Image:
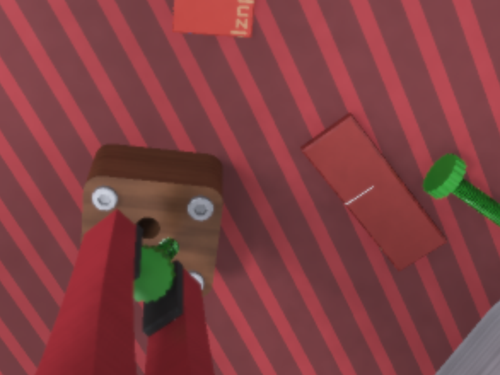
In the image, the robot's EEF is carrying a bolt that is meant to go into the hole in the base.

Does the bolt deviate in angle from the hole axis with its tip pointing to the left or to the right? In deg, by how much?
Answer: 9 degrees right
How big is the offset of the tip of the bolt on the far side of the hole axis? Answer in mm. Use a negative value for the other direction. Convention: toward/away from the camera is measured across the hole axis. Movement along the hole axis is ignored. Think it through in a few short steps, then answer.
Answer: Tip at (169, 247), hole at (147, 228)
Gap along the axis ≈ 5.6 mm
Pushed straight in, it lands at (170, 236)
Its miss has a component of 4.8 px further from the camera
Scale that way ≈ 3.47 px/mm
Offset = 4.8 / 3.47 = 1.4 mm
=> 1.4
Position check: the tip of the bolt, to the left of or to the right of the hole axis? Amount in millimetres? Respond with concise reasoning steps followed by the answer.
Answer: Tip at (169, 247), hole at (147, 228)
Gap along the axis ≈ 5.6 mm
Pushed straight in, it lands at (170, 236)
Its miss has a component of 24.1 px to the right
Scale that way ≈ 3.97 px/mm
Offset = 24.1 / 3.97 = 6.1 mm
=> 6.1 mm right
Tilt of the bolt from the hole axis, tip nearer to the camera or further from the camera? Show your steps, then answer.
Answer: Tip at (169, 247)
20 mm back along its center line: (153, 264)
If it were straight, that would be at (164, 291)
The difference has a component of 21.6 px nearer to the camera
At about 3.79 px/mm, that's 21.6 / 3.79 = 5.7 mm
Its back end leans asin(5.7 / 20) = 17° that way, so its tip points further from the camera
=> Further
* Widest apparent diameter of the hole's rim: 25 px
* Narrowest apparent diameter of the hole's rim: 22 px
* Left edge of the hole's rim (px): (135, 226)
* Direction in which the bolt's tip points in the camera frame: [0.16, -0.17, 0.97]
